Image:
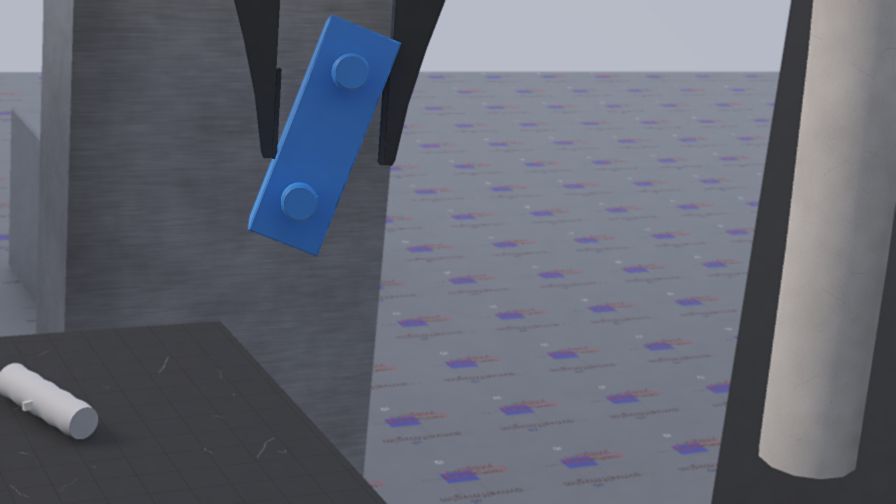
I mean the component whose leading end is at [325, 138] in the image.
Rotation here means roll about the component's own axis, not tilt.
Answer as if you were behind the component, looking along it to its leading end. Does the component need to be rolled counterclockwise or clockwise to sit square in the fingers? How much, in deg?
clockwise, 18°
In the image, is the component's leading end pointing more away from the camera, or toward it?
toward
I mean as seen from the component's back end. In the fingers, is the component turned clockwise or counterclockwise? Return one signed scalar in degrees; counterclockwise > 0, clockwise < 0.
+18
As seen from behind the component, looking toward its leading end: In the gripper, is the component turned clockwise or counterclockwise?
counterclockwise
